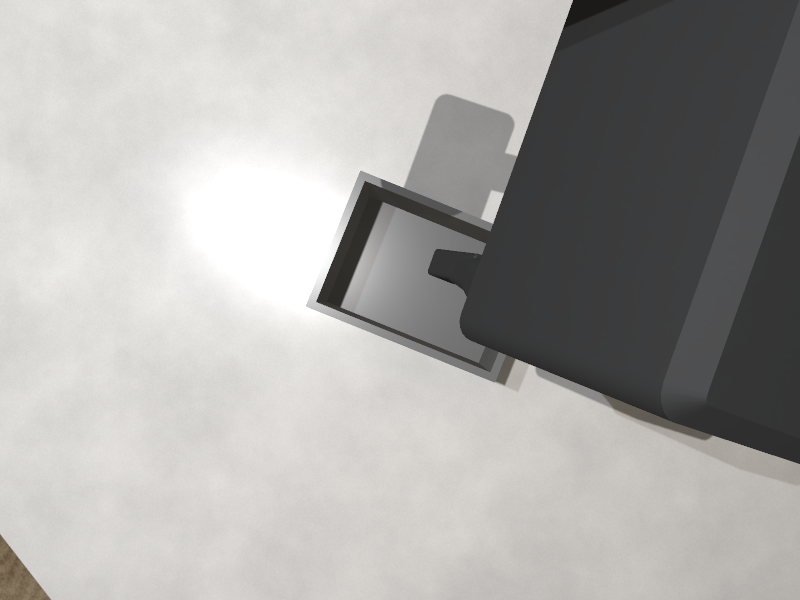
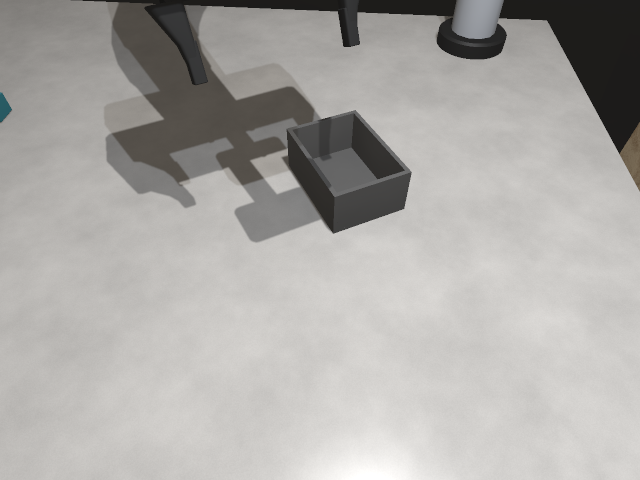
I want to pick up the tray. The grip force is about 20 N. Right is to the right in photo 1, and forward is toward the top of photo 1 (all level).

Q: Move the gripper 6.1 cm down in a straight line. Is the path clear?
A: Yes.
